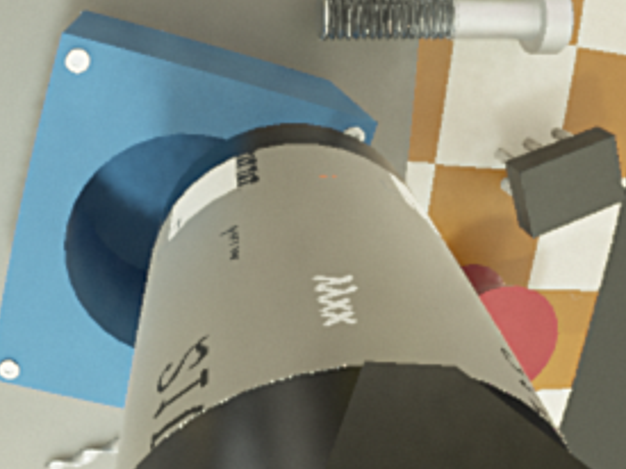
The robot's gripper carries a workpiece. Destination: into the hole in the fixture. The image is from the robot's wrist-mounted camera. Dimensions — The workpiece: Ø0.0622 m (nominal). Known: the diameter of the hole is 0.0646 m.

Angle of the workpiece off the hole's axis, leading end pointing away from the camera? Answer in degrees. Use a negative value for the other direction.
0
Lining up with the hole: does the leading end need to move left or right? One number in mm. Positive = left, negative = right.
25.2
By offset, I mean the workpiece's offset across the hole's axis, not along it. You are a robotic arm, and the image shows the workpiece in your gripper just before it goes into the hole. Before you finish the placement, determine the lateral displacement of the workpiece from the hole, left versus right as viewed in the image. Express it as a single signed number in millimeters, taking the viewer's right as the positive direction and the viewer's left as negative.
+25.2 mm
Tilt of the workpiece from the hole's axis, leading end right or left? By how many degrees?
Right, 5°
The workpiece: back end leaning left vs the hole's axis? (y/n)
Yes
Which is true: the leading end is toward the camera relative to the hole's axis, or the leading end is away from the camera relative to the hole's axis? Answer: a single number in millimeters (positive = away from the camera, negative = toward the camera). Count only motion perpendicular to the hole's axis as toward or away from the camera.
-4.3
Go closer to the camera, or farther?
Farther.
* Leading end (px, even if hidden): [289, 249]
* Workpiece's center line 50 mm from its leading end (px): [311, 364]
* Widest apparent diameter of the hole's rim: 242 px
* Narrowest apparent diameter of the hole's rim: 223 px
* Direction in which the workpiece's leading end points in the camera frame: [-0.09, -0.39, 0.92]
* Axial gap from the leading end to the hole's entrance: 23.7 mm
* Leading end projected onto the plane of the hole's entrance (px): [275, 214]
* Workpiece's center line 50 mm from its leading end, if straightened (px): [335, 357]
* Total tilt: 5°
